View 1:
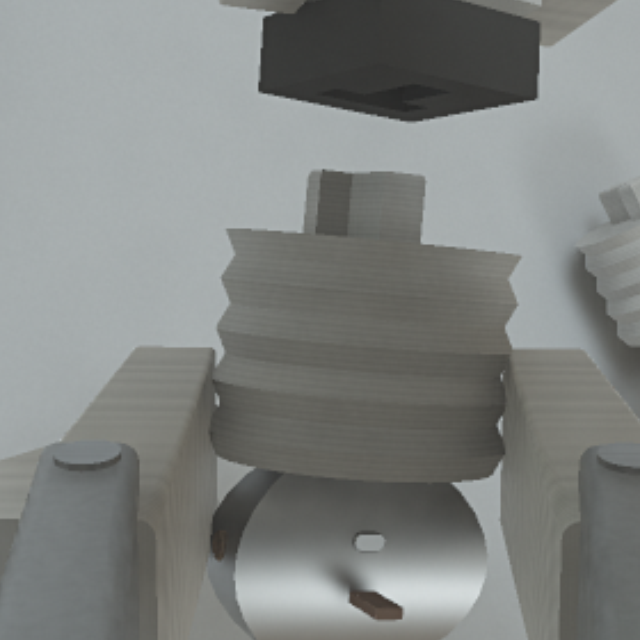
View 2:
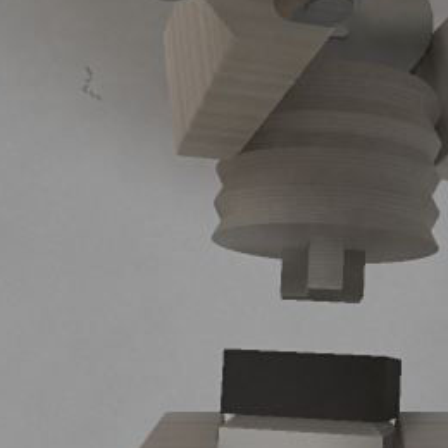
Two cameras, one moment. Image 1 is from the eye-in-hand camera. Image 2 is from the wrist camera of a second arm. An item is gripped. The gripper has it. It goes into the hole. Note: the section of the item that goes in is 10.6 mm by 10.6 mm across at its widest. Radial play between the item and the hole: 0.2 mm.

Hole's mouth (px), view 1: (395, 95)
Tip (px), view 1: (381, 174)
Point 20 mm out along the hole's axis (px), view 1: (384, 308)
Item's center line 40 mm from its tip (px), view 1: (342, 605)
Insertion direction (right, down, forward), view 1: [0.05, -0.99, 0.16]
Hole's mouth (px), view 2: (317, 354)
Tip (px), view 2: (322, 295)
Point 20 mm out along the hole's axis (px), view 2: (325, 193)
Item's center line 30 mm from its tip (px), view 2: (333, 68)
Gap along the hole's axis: 0.007 m
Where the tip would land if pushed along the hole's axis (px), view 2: (319, 354)
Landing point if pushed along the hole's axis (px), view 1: (385, 98)
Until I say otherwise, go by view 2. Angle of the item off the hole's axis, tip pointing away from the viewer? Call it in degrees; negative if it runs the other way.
-5
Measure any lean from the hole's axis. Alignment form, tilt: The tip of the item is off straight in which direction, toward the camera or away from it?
The tip is off straight by 5° toward the camera.
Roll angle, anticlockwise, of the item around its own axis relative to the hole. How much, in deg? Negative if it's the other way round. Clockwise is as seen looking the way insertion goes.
13
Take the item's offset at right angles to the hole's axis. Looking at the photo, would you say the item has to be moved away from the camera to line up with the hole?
No
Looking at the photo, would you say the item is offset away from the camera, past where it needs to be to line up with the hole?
Yes
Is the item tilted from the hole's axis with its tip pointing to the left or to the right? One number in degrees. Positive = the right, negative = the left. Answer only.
0
